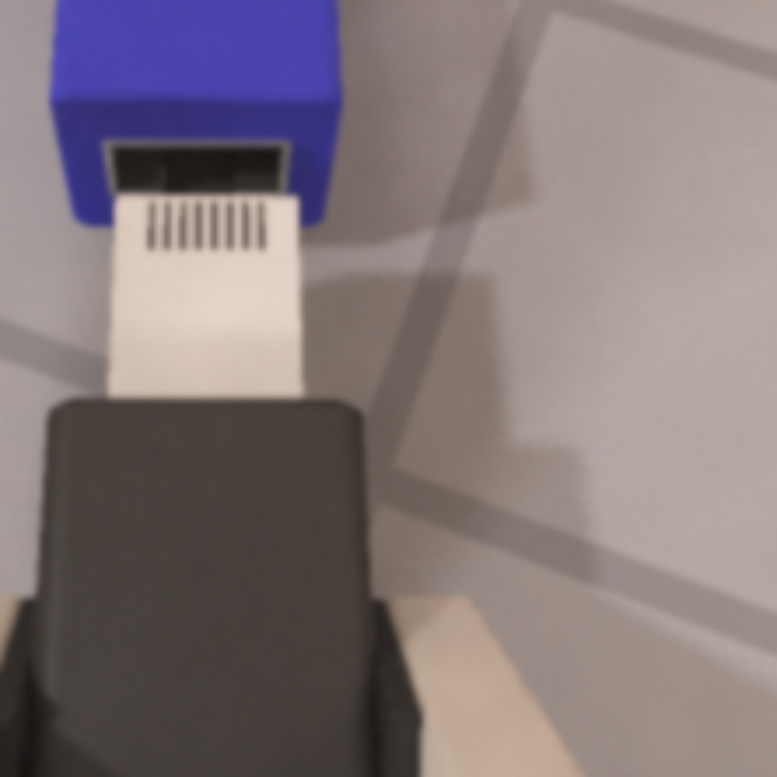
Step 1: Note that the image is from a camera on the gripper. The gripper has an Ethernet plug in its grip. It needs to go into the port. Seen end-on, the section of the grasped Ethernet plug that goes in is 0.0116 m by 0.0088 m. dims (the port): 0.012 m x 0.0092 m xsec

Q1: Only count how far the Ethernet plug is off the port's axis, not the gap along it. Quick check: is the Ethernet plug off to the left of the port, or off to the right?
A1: It's off to the right.

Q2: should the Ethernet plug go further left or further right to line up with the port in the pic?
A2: further left

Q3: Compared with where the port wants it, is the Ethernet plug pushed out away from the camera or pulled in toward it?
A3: Pulled in
